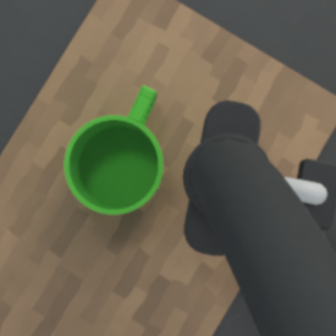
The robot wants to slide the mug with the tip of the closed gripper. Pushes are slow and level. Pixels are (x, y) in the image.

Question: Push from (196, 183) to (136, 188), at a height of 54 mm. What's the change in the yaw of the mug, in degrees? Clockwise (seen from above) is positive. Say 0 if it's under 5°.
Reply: 18

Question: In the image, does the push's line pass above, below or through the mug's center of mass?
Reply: Below it

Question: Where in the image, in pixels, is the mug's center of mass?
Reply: (120, 158)

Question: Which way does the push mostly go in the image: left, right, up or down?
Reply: left
